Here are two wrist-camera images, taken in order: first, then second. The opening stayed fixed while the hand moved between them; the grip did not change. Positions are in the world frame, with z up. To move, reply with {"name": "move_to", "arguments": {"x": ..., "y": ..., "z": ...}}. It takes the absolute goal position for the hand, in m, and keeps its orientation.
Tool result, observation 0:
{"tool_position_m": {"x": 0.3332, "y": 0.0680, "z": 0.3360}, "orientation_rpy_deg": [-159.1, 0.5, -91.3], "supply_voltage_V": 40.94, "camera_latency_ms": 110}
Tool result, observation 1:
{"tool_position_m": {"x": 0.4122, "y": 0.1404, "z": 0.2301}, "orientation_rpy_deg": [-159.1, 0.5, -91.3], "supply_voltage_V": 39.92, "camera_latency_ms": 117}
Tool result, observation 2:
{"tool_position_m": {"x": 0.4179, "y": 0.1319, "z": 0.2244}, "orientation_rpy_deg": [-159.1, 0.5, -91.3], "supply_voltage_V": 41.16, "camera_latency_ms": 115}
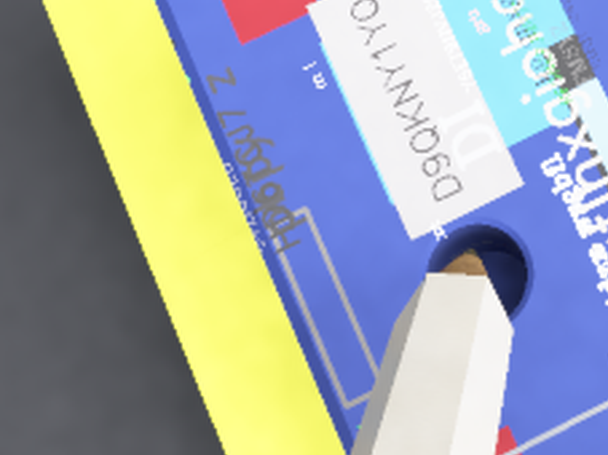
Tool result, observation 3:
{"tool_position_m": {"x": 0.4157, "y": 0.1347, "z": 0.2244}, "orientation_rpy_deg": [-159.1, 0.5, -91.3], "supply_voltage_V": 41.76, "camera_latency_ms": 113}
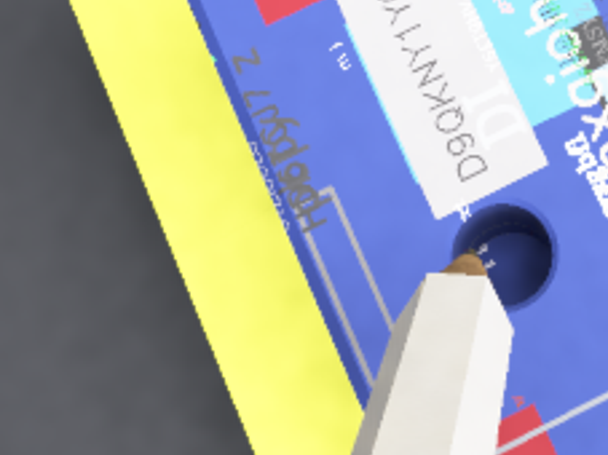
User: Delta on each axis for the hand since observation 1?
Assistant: {"x": 0.0035, "y": -0.0057, "z": -0.0057}
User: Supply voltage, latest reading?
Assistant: 41.76 V
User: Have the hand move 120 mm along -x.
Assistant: {"name": "move_to", "arguments": {"x": 0.2957, "y": 0.1347, "z": 0.2244}}
